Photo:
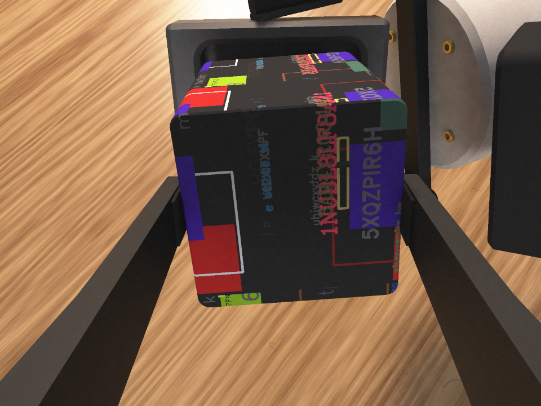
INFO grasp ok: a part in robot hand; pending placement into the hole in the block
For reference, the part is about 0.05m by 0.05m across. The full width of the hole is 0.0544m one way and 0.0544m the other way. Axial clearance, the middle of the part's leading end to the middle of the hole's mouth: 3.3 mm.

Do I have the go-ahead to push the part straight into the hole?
No. Tilt the part's tail end 2° left, pivoting on its leading end. Turn it 3° clockwise, as seen from its tail end. Then guide it straight in.

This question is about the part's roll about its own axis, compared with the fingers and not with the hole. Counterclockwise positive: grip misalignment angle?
+3°

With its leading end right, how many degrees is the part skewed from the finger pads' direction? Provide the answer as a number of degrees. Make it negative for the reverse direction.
-3
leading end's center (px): (281, 130)
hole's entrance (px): (281, 124)
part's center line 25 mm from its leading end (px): (285, 154)
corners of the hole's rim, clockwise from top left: (198, 45), (362, 42), (354, 192), (210, 195)
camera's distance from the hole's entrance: 17.2 cm
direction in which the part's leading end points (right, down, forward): [-0.03, -0.43, 0.90]
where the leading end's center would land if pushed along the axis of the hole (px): (281, 127)
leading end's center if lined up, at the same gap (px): (281, 126)
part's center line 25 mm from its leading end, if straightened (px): (281, 154)
